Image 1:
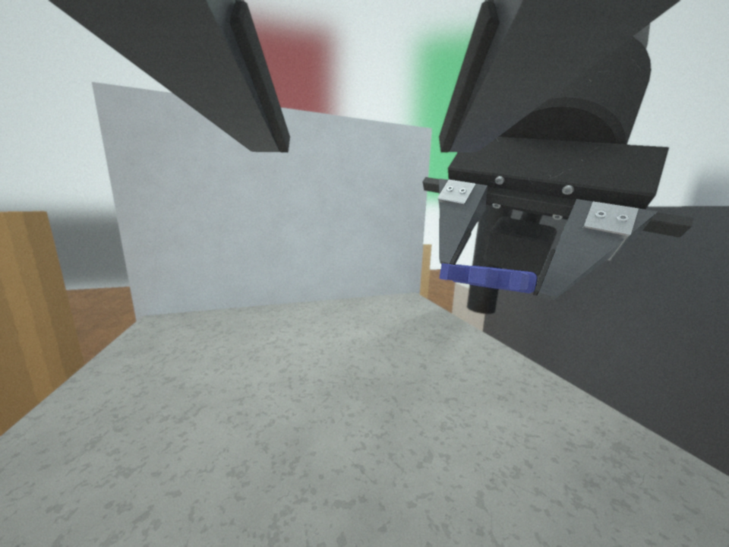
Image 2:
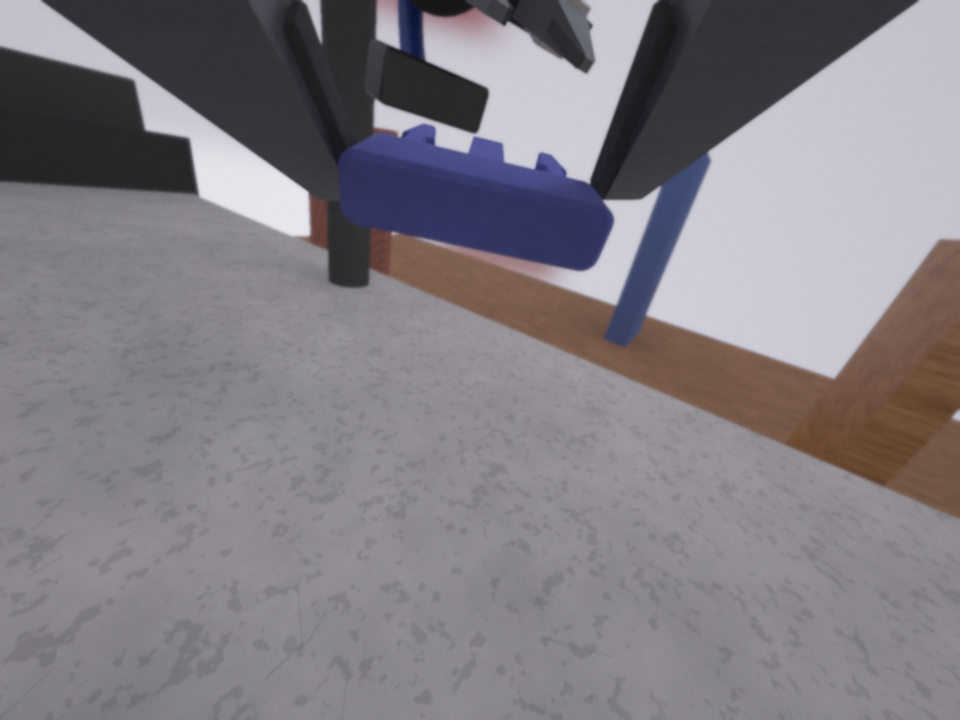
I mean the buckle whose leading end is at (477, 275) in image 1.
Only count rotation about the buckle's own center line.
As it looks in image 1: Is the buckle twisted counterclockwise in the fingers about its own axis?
Yes
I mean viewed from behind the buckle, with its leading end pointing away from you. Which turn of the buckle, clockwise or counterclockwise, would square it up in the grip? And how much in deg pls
Counterclockwise, 12°
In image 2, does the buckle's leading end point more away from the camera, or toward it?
Away
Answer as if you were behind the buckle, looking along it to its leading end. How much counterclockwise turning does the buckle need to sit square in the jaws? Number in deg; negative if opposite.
12
